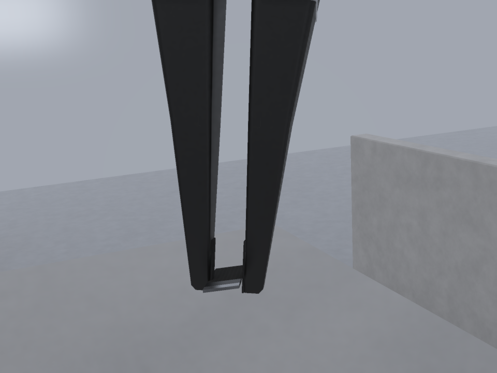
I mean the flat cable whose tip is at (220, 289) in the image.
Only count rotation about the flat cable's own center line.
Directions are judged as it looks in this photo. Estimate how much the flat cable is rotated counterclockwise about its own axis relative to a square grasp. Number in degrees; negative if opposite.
10.3

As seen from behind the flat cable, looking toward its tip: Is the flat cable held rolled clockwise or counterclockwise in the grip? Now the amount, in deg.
10.3° clockwise

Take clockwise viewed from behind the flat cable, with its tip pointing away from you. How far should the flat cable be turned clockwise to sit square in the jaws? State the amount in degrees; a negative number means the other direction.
-10.3
